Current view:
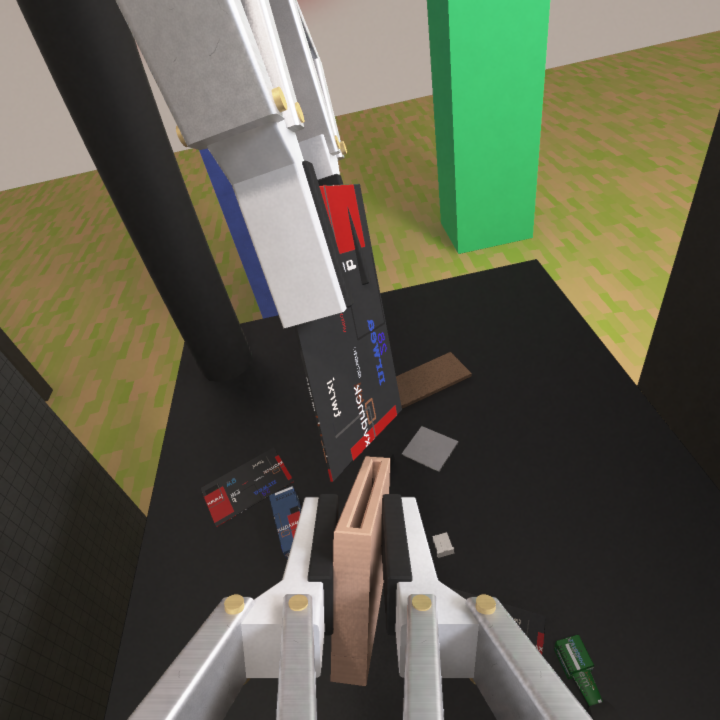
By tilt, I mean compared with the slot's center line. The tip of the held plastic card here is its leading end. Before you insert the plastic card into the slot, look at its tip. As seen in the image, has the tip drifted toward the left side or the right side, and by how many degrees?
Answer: The right side, 12 degrees
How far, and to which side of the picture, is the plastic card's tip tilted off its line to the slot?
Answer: 12° to the right
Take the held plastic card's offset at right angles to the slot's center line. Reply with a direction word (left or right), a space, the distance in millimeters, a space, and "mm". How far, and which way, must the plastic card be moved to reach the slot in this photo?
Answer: left 0.7 mm
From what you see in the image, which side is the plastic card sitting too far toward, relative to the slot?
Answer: The right
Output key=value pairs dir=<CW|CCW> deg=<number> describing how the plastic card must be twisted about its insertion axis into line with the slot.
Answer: dir=CCW deg=21
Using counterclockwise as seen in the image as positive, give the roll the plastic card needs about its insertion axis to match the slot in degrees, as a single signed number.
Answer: 21
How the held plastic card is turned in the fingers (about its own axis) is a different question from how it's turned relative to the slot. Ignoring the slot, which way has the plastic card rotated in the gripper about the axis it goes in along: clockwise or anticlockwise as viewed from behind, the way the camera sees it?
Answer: clockwise
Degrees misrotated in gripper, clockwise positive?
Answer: +21°
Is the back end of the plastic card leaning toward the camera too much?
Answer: Yes
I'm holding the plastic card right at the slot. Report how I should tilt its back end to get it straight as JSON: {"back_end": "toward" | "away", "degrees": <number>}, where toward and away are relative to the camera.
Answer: {"back_end": "away", "degrees": 8}
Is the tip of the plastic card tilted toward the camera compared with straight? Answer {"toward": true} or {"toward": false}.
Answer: {"toward": false}
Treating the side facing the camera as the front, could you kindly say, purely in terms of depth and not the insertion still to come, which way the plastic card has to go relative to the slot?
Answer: Toward the front
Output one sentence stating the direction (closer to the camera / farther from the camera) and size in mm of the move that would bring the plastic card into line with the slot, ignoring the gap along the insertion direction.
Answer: Move it 14.6 mm closer to the camera.
